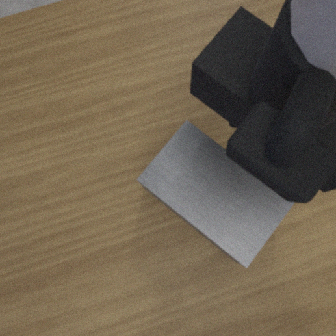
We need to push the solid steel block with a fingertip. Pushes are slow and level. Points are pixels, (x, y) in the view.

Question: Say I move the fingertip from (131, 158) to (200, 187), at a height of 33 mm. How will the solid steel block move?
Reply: It slides along with almost no turn.
